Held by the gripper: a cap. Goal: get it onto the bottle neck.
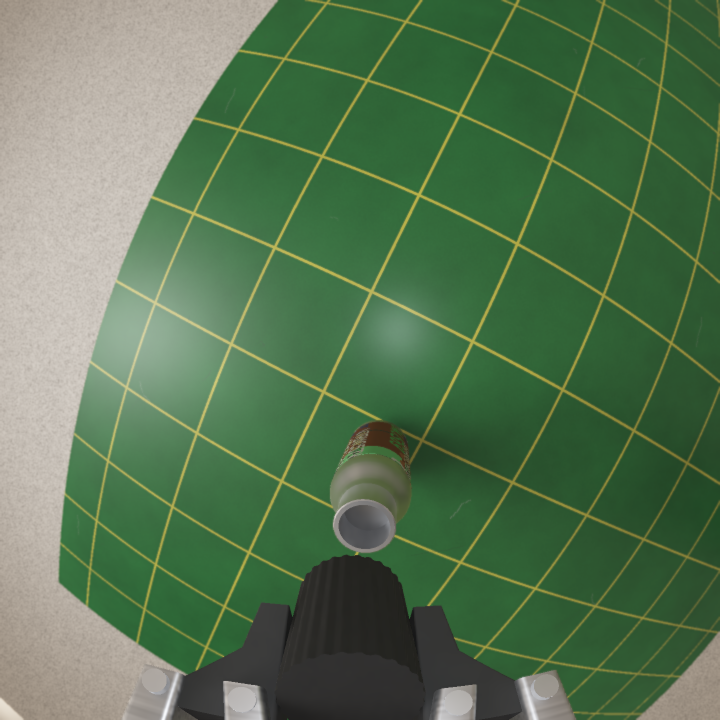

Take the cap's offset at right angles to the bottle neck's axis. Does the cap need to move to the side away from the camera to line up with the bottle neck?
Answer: No
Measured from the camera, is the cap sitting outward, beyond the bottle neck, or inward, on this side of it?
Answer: Outward
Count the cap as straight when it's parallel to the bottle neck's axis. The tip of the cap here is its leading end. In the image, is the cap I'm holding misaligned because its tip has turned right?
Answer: No
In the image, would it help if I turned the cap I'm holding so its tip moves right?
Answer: Yes
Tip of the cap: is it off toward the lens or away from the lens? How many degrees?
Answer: Away from the lens, 6.4°
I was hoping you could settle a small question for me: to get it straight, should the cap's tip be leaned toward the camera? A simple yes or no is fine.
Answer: Yes
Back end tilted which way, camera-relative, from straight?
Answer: Toward the camera.
